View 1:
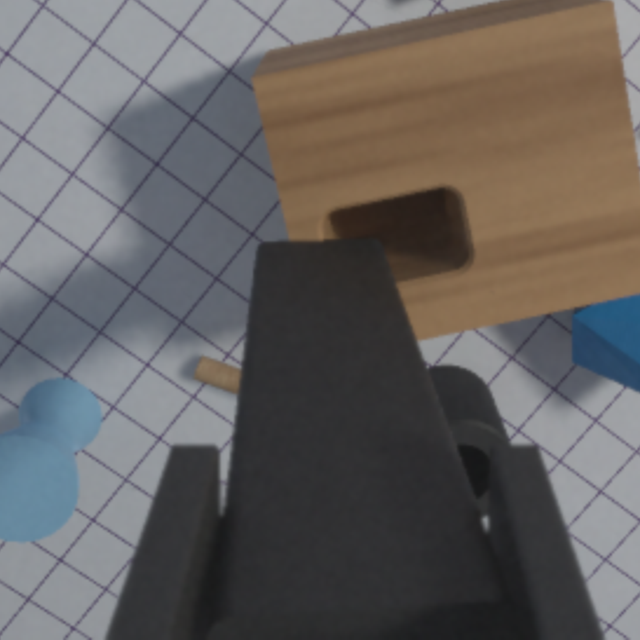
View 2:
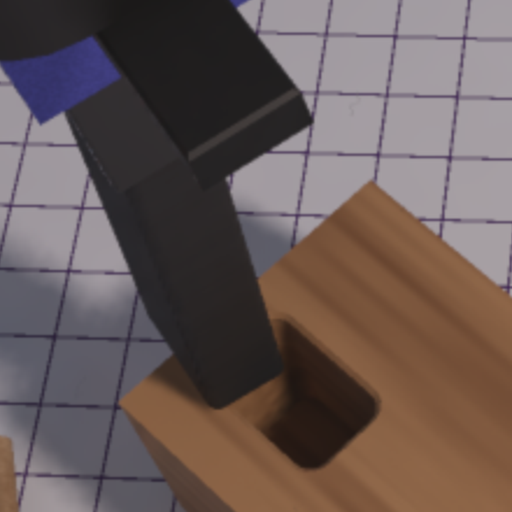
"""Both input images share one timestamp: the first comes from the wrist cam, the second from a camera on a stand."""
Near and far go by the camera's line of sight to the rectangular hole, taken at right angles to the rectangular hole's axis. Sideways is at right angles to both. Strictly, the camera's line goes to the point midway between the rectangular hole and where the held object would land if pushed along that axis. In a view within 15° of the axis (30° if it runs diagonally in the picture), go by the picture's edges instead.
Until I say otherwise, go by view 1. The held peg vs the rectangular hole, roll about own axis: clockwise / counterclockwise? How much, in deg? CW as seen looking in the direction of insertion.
12 degrees clockwise
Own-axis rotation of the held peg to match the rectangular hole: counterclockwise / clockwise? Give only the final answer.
Counterclockwise
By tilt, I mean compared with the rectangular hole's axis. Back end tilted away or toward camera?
toward
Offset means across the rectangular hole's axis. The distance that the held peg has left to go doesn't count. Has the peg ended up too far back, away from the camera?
Yes
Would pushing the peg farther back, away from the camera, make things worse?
Yes
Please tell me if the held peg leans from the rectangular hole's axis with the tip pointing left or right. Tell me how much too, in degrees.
3 degrees left
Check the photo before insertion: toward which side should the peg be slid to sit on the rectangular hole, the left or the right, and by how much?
The right, 15 mm
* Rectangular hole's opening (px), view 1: [396, 242]
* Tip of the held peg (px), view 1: [320, 275]
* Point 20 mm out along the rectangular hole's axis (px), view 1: [407, 283]
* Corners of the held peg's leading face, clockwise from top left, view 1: [255, 241], [383, 238], [383, 309], [257, 313]
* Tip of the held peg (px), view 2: [214, 338]
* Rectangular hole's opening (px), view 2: [291, 390]
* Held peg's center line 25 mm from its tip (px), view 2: [187, 264]
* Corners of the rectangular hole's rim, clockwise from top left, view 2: [199, 375], [274, 308], [384, 404], [308, 475]
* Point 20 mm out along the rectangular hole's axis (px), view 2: [266, 332]
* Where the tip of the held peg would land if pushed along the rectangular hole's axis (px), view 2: [217, 344]
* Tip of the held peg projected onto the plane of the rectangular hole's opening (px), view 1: [320, 271]
